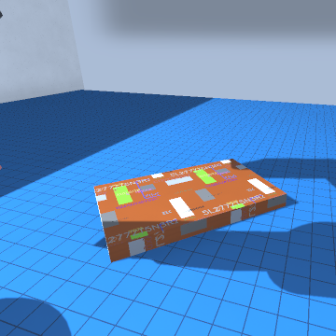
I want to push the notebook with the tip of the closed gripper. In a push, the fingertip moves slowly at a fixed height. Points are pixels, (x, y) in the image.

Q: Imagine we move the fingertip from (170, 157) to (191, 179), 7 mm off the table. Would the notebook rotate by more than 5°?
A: Yes.
